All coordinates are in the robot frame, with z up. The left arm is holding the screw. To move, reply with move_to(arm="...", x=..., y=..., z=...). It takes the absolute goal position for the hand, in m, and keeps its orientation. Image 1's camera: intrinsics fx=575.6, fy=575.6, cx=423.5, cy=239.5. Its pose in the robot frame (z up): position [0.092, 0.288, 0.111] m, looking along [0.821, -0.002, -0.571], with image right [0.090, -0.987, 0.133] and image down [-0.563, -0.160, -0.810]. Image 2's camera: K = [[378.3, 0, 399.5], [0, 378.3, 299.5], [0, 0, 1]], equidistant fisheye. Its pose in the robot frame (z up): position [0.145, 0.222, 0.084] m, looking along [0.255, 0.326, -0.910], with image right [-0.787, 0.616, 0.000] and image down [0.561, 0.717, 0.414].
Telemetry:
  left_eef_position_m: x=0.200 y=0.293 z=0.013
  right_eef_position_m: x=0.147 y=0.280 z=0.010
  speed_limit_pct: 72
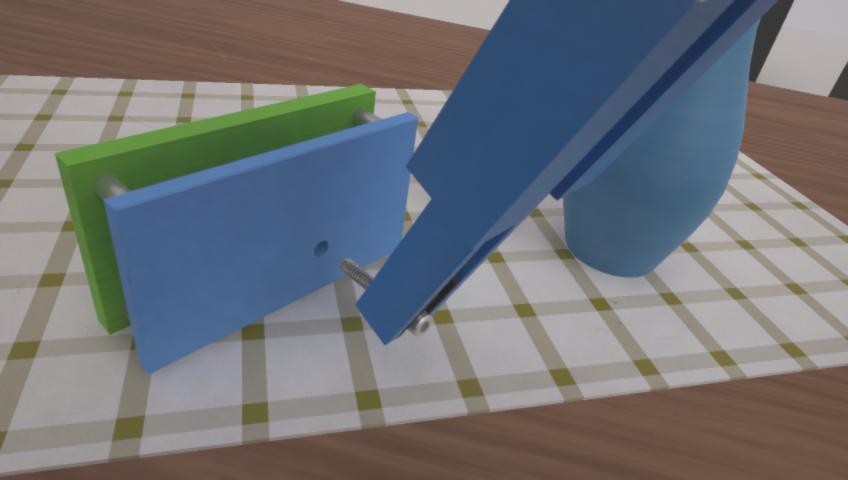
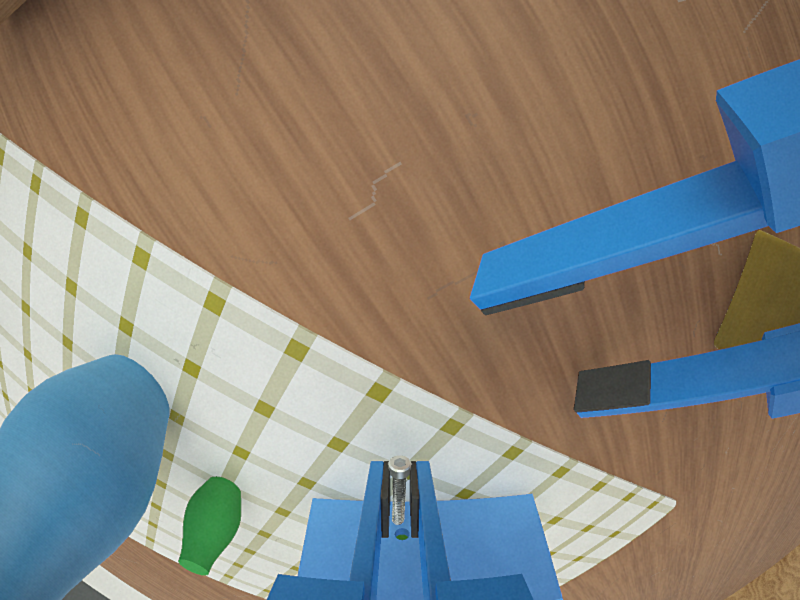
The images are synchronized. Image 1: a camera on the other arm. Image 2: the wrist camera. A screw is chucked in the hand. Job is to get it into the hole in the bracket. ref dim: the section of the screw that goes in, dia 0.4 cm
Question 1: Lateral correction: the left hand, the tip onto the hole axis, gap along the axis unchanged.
move_to(arm="left", x=0.199, y=0.294, z=0.014)

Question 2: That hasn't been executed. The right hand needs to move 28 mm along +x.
move_to(arm="right", x=0.175, y=0.280, z=0.010)
